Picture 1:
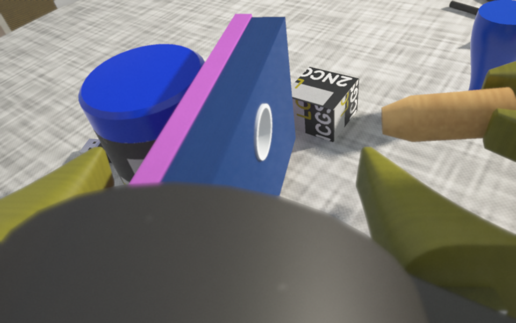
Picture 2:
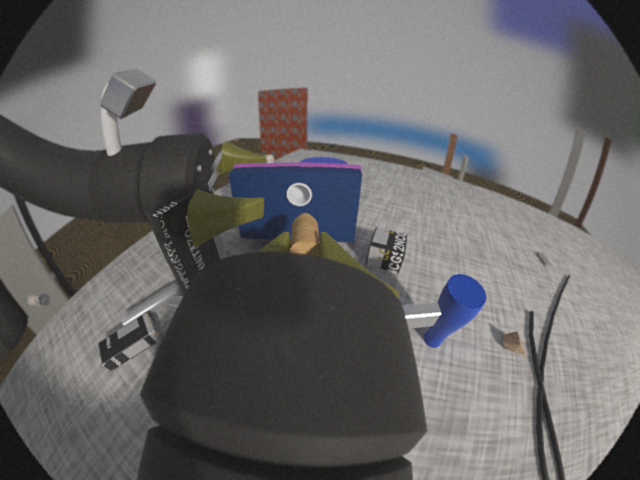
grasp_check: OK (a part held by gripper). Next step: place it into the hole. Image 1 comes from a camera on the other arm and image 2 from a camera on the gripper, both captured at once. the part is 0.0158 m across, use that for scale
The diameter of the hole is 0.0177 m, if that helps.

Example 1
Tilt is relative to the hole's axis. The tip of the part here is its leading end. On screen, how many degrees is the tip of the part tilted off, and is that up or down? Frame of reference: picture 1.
7.5°, down

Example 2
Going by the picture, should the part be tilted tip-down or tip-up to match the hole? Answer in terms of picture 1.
tip-up

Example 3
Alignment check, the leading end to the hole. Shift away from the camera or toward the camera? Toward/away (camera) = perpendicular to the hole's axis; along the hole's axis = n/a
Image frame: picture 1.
Toward
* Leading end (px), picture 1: (382, 120)
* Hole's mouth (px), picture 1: (264, 132)
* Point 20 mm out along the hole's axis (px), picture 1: (320, 136)
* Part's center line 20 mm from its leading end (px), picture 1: (445, 116)
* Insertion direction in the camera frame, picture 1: [-0.96, -0.09, 0.27]
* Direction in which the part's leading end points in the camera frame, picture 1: [-0.96, 0.04, 0.26]
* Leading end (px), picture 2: (304, 219)
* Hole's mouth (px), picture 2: (299, 194)
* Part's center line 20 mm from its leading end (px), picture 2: (305, 235)
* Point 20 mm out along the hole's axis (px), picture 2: (295, 206)
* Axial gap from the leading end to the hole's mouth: 40 mm
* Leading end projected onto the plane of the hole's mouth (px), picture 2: (309, 193)
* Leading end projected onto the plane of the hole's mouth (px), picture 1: (269, 114)
